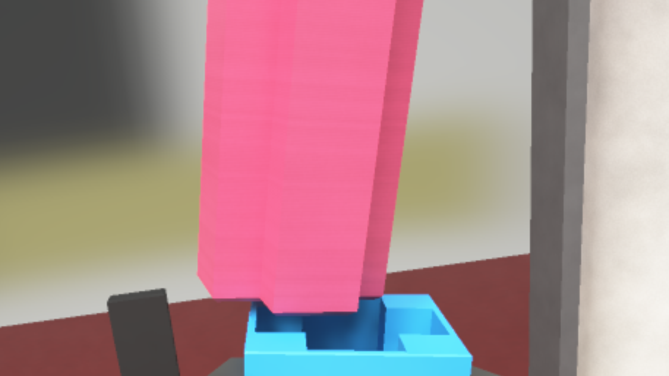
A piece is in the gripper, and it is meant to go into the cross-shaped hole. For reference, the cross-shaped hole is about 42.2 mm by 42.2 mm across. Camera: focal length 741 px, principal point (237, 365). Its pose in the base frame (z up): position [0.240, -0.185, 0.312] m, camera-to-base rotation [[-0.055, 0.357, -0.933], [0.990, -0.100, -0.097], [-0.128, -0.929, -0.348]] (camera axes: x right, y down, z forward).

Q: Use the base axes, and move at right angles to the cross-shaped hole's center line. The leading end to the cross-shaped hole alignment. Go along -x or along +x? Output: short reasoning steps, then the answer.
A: Move right ≈ 14.4 mm, along [0.05, 0.99, -0.12]
Move to the far side ≈ -11.2 mm, along [-1.00, 0.05, -0.01]
x: 14.4 × 0.05 + -11.2 × -1.0 = 11.9 mm
Answer: +x
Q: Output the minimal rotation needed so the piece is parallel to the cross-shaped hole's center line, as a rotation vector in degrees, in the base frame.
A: [4, -1, 0]
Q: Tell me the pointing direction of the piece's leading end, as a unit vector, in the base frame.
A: [-0.02, -0.19, -0.98]
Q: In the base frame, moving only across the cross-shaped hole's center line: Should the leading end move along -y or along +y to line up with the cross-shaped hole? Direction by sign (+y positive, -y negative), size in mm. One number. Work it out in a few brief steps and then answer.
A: Move right ≈ 14.4 mm, along [0.05, 0.99, -0.12]
Move to the far side ≈ -11.2 mm, along [-1.00, 0.05, -0.01]
y: 14.4 × 0.99 + -11.2 × 0.05 = 13.7 mm
Answer: +13.7
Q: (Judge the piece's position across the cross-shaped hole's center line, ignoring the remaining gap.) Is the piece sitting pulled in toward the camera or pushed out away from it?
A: Pushed out away from the camera, 11.2 mm.
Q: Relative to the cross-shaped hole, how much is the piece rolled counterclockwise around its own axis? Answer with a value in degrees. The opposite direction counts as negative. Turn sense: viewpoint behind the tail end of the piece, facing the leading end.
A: +16
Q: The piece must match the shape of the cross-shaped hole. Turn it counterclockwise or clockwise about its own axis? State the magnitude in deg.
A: clockwise, 16°
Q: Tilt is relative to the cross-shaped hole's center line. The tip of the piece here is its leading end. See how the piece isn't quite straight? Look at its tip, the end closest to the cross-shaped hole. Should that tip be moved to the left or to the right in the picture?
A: Right
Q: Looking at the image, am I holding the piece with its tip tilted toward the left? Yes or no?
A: Yes
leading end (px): (287, 290)
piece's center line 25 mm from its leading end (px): (296, 186)
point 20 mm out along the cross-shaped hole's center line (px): (352, 232)
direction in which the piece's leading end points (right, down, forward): [-0.06, 0.92, 0.38]
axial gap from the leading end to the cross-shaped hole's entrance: 3.7 mm
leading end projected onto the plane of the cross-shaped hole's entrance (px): (287, 304)
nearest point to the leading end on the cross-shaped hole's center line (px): (348, 304)
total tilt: 4°
